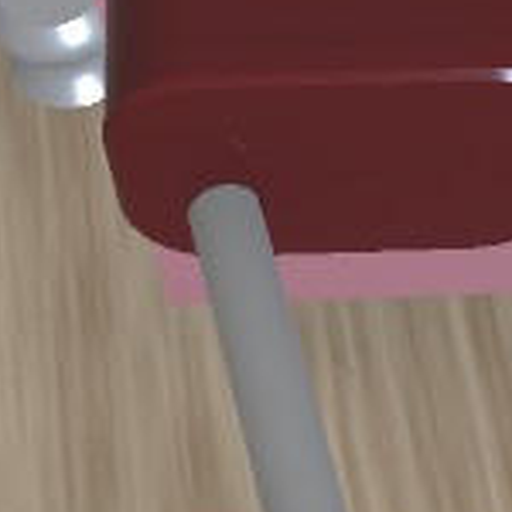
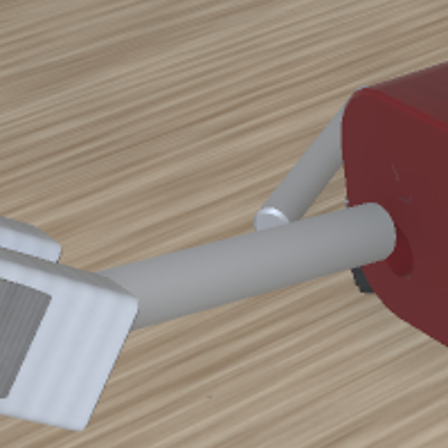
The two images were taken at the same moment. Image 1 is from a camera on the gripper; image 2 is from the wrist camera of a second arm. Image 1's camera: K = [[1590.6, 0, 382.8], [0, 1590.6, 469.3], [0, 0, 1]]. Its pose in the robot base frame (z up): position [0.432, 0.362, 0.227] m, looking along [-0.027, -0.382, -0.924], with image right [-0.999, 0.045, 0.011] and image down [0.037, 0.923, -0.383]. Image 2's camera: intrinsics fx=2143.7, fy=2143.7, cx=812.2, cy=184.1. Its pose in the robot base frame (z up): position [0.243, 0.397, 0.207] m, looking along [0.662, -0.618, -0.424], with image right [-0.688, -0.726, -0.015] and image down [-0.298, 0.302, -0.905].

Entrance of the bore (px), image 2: (395, 249)
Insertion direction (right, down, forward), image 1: [-0.04, -0.92, 0.38]
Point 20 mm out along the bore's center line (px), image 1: (229, 392)
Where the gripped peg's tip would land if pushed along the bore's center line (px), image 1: (222, 189)
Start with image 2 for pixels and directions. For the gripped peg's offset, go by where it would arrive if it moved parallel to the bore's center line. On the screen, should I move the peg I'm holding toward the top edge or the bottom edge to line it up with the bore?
bottom
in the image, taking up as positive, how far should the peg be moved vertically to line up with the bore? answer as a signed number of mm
-3 mm
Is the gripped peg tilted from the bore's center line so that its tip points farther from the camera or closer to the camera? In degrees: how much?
Farther, 15.6 deg
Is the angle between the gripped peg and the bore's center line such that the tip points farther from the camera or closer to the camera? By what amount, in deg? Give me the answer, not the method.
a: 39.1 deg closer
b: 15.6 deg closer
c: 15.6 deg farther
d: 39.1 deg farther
c
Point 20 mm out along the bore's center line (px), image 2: (244, 306)
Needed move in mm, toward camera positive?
-1 mm
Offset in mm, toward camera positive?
1 mm
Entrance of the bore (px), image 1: (228, 206)
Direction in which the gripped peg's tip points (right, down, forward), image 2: [0.56, -0.18, 0.81]
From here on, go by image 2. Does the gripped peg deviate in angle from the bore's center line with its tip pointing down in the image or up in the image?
Down
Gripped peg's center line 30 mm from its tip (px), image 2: (172, 285)
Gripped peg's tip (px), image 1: (222, 205)
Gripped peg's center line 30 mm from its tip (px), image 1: (290, 459)
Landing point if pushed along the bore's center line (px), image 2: (392, 225)
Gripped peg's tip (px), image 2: (379, 230)
